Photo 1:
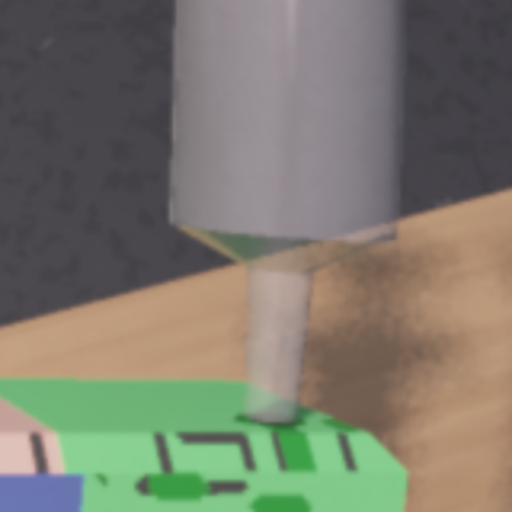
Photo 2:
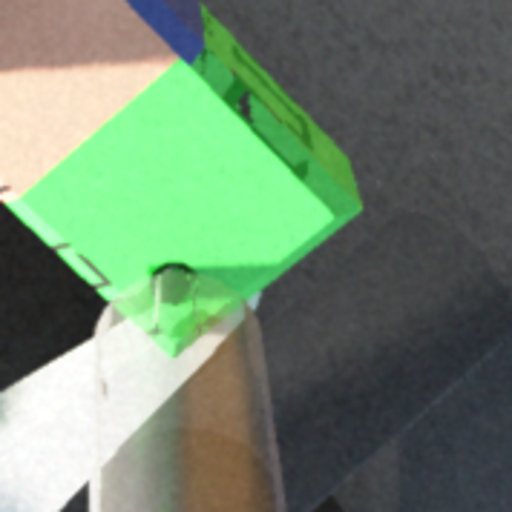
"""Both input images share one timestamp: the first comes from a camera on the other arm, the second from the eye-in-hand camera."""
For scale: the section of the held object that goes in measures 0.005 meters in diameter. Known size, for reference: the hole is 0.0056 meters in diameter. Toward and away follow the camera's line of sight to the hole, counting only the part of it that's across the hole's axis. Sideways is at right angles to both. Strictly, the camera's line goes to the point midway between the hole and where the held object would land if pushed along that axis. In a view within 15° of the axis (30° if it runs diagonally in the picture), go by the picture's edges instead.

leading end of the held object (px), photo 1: (270, 417)
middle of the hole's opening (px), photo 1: (270, 419)
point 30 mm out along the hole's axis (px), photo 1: (290, 17)
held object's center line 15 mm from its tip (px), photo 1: (283, 218)
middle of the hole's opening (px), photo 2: (174, 283)
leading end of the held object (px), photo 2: (174, 283)
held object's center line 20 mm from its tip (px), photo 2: (179, 374)
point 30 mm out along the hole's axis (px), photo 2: (182, 426)
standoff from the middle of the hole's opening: 0.2 mm
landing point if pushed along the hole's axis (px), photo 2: (174, 283)
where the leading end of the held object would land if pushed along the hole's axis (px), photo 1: (270, 419)

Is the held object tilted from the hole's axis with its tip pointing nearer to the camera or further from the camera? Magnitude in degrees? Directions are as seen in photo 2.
0°
